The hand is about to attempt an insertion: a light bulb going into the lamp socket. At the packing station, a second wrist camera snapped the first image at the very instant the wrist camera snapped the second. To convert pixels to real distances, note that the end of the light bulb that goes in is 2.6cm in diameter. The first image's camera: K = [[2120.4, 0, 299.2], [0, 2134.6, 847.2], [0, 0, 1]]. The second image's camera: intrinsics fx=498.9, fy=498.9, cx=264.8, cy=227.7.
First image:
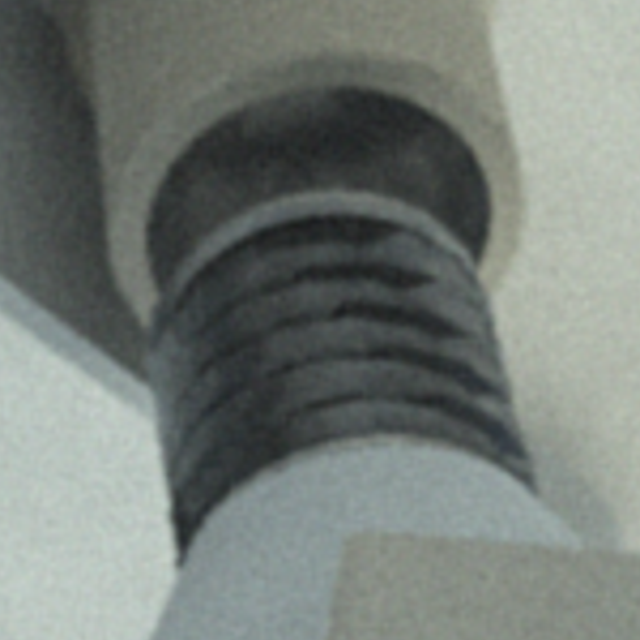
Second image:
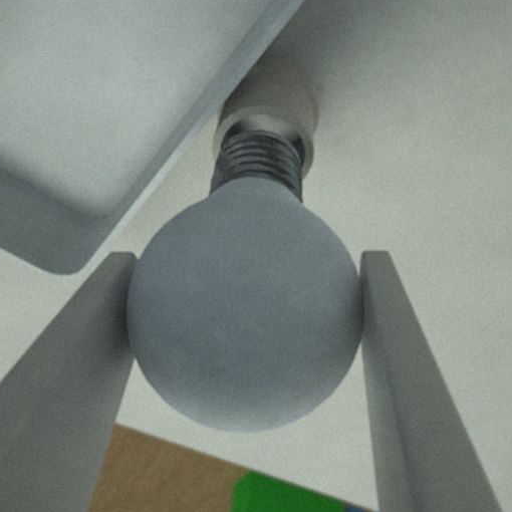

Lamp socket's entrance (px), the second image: (262, 154)
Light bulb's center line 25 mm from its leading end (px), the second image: (254, 217)
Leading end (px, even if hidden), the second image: (258, 166)
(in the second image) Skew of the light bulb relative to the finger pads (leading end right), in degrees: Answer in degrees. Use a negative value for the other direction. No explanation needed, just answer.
-1
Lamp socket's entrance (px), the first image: (319, 235)
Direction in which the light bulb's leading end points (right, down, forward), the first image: [-0.13, -0.81, 0.57]
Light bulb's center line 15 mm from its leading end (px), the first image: (345, 470)
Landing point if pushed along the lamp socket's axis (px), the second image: (260, 151)
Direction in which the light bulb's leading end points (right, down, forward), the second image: [0.04, -0.63, 0.78]
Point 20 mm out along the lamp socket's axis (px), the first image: (350, 424)
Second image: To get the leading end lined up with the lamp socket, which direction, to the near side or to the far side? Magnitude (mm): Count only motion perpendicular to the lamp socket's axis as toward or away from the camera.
1.1 mm to the far side
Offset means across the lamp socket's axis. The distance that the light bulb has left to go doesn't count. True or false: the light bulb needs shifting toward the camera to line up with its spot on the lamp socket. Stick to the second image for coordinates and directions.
False
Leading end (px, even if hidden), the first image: (317, 325)
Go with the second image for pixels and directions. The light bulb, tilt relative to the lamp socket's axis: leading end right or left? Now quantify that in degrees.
2° left
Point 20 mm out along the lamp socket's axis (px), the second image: (258, 189)
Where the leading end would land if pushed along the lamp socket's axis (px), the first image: (303, 240)
